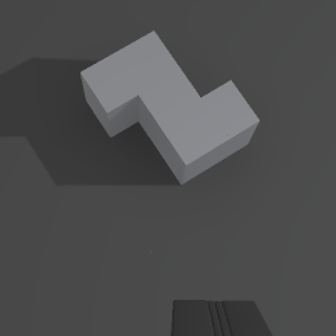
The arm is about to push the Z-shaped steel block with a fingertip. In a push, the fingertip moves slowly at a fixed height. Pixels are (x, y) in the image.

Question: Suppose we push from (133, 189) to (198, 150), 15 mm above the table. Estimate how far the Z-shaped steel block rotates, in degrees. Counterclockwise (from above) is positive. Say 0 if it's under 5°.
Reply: 32
